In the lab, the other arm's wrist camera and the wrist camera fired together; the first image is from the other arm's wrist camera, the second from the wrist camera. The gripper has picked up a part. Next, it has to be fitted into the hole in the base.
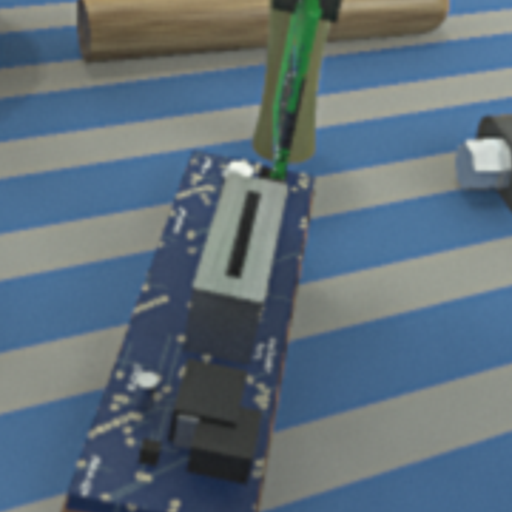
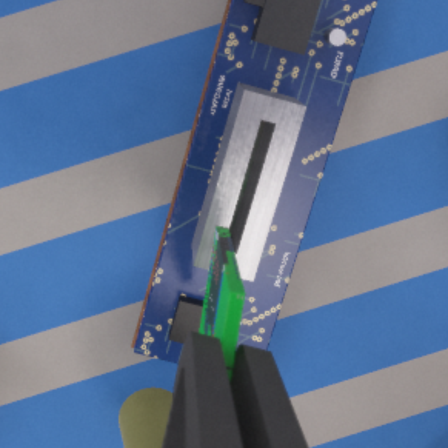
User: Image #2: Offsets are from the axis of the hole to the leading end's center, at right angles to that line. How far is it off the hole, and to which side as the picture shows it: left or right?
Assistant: 10.9 mm to the left
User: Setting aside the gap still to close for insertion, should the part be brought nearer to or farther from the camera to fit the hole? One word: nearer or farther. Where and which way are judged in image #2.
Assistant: nearer
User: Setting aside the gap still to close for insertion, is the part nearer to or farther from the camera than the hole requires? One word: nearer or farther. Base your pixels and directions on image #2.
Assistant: farther
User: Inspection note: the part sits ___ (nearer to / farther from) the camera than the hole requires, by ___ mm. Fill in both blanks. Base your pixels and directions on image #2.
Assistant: Farther from, 14.5 mm
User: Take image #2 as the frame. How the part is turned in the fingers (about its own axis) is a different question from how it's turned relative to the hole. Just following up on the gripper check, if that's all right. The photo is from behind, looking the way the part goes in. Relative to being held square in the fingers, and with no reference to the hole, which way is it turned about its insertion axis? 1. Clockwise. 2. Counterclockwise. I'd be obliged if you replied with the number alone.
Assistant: 2
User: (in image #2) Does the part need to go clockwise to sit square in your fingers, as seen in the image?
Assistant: Yes
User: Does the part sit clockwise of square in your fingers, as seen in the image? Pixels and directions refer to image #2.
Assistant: No
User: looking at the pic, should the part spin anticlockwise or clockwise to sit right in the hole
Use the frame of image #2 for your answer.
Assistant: clockwise
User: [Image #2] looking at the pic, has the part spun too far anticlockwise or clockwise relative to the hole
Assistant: anticlockwise
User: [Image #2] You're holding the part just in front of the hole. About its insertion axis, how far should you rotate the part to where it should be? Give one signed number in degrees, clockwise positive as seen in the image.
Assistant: +7°
